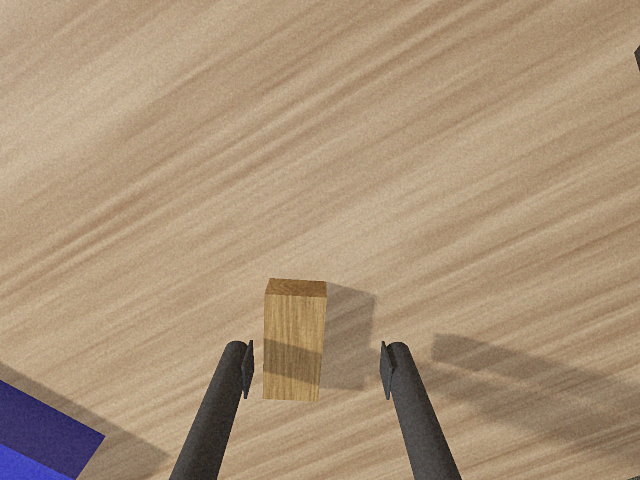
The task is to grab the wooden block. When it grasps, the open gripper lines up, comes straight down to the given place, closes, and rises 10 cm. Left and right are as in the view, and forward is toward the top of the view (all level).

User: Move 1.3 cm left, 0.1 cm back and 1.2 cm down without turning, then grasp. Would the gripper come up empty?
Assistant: No

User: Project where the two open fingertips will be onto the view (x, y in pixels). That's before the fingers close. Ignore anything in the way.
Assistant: [232, 340] and [350, 341]

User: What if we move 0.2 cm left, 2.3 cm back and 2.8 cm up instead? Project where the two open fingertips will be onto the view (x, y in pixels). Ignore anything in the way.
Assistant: [240, 445] and [385, 446]

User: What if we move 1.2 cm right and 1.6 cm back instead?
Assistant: [280, 382] and [402, 382]
